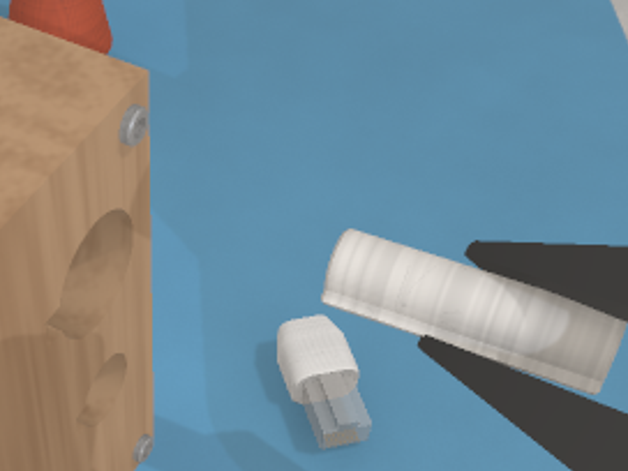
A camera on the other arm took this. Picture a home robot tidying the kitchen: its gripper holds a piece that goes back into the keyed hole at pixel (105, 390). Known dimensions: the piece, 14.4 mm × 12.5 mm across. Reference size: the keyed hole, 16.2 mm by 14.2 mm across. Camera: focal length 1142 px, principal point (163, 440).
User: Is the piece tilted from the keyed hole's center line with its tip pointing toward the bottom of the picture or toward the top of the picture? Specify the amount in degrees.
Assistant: Down, 4°

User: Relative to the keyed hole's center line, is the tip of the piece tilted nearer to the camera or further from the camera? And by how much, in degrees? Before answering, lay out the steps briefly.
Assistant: If it were straight, the piece would be seen about 77° from end-on
It's seen about 79° from end-on
Its rear end leans 79 - 77 = 2° further from the camera, so its tip points nearer to the camera
Final answer: Nearer, 2°

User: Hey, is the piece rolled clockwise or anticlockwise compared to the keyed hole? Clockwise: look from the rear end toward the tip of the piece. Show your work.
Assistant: Across its tip, its midline runs from (323, 293) to (349, 226)
Matched to the keyed hole, that would run from (322, 283) to (349, 237)
So it's rolled about 35° anticlockwise
Final answer: Anticlockwise

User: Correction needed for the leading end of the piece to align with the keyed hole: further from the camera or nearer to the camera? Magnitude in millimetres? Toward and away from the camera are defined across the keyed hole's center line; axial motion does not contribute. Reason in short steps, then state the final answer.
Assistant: Tip at (336, 260), keyed hole at (105, 390)
Gap along the axis ≈ 22.7 mm
Pushed straight in, it lands at (228, 217)
Its miss has a component of 45.5 px further from the camera
Scale that way ≈ 1.84 px/mm
Offset = 45.5 / 1.84 = 24.7 mm
Final answer: Nearer, 24.7 mm

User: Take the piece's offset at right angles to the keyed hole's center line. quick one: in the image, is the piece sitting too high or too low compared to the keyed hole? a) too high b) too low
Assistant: a

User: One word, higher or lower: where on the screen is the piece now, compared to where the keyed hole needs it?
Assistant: higher

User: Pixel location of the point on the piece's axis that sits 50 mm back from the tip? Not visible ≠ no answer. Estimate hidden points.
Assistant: (607, 348)

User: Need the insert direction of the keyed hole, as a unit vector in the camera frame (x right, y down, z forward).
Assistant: [-0.87, -0.41, 0.29]

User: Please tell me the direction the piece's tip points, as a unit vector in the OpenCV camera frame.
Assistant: [-0.90, -0.35, 0.28]

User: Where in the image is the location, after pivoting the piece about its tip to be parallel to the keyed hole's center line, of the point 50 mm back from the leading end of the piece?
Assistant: (600, 364)

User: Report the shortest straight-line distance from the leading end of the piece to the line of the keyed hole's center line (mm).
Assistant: 45.0 mm
